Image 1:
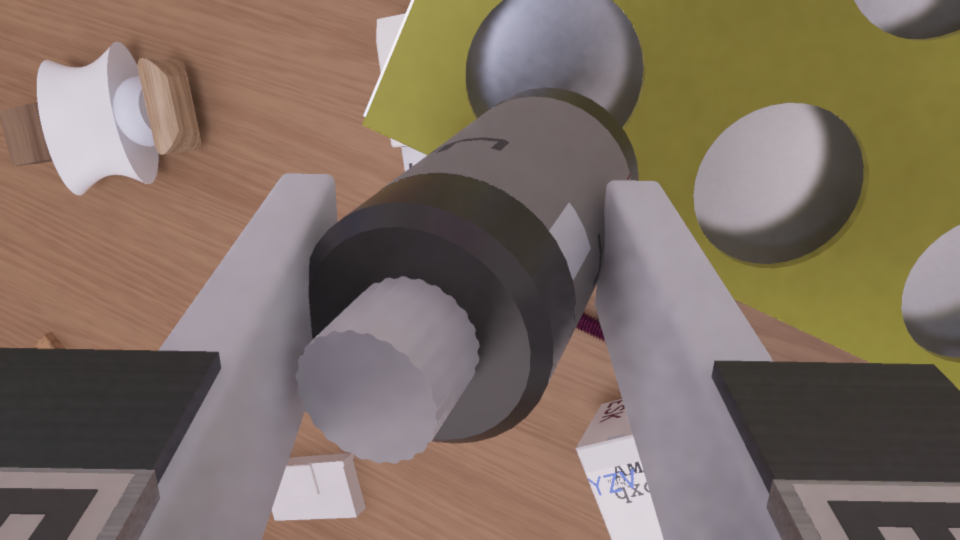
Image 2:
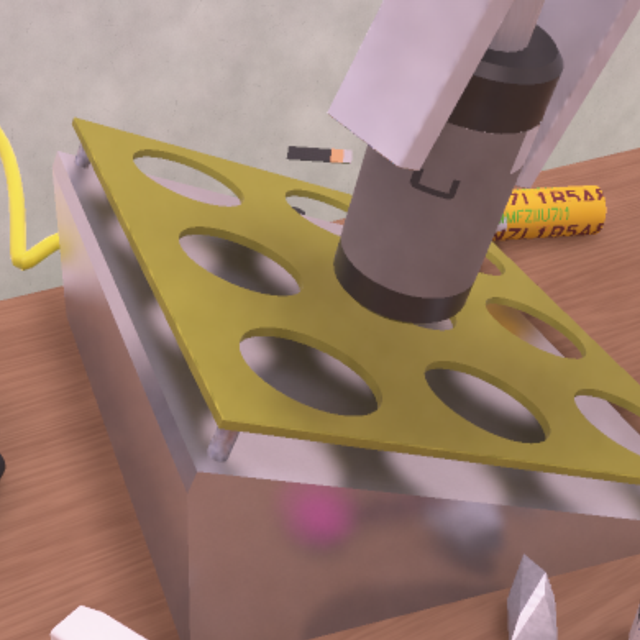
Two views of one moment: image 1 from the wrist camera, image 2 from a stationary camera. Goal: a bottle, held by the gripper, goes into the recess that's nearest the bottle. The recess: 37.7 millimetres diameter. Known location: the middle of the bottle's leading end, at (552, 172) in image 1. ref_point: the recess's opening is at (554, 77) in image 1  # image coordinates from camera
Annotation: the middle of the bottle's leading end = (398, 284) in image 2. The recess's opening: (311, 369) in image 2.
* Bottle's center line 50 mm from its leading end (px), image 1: (449, 297)
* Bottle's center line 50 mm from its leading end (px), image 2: (470, 82)
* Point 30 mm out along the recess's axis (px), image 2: (362, 263)
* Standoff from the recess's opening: 31.7 mm
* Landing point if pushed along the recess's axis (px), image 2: (341, 398)
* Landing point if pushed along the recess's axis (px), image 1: (544, 132)
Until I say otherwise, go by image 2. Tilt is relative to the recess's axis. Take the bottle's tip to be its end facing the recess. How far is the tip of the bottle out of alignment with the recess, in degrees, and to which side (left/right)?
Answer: 6 degrees, right
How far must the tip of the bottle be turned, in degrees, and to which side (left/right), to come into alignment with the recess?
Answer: 6 degrees, left
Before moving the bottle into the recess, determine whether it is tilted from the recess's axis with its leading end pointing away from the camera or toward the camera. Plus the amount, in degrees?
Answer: Away, 17°
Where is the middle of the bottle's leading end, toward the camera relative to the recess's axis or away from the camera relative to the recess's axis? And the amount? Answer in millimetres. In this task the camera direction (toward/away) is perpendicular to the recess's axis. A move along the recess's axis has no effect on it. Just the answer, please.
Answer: Toward, 7.3 mm
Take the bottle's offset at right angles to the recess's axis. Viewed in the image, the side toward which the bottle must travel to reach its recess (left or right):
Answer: Left
